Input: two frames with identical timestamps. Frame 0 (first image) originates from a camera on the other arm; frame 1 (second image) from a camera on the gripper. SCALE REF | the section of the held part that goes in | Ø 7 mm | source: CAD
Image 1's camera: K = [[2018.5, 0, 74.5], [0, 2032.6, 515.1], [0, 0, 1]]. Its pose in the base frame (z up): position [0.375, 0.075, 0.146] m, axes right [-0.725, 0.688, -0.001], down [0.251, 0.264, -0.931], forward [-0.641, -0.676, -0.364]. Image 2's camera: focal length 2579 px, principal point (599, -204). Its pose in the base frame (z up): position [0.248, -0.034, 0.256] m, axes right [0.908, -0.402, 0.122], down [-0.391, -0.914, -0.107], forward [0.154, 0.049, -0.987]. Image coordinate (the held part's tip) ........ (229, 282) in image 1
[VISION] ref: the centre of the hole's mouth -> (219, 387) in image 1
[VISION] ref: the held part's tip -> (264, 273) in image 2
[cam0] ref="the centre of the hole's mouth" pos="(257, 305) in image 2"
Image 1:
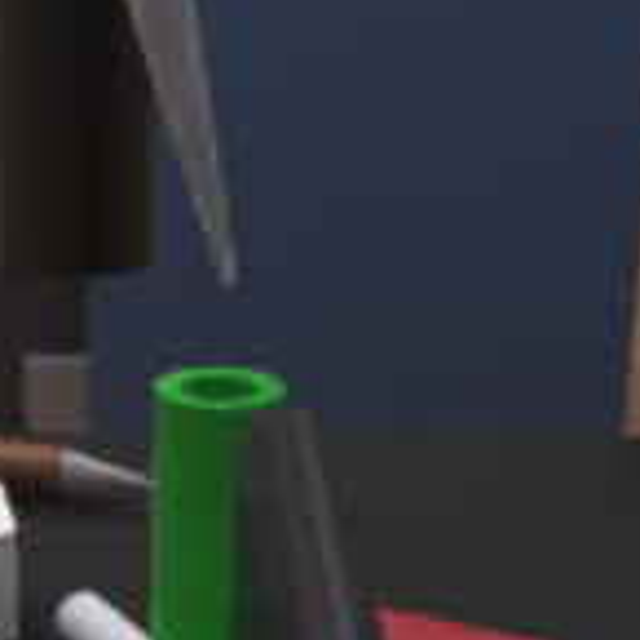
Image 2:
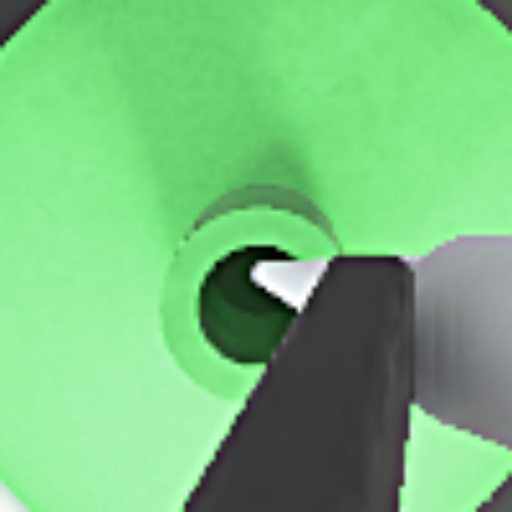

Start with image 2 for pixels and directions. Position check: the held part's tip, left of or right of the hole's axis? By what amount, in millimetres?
0.5 mm right

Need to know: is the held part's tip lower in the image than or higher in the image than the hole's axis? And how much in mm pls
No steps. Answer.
2.8 mm higher

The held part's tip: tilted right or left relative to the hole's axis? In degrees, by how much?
15.9 deg left

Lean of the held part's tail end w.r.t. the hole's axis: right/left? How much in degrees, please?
15.9 deg right
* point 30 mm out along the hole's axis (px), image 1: (227, 61)
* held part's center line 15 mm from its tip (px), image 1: (191, 124)
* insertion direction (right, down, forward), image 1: [0.00, 0.93, 0.36]
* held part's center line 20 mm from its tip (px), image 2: (368, 301)
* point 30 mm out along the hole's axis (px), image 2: (252, 356)
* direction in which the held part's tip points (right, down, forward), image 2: [-0.39, 0.10, 0.92]
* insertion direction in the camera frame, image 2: [-0.12, 0.11, 0.99]
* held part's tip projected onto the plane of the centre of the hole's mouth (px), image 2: (265, 260)
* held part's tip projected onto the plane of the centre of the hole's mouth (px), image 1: (226, 396)

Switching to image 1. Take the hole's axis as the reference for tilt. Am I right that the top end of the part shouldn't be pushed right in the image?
No

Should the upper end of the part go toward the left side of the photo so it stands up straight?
No
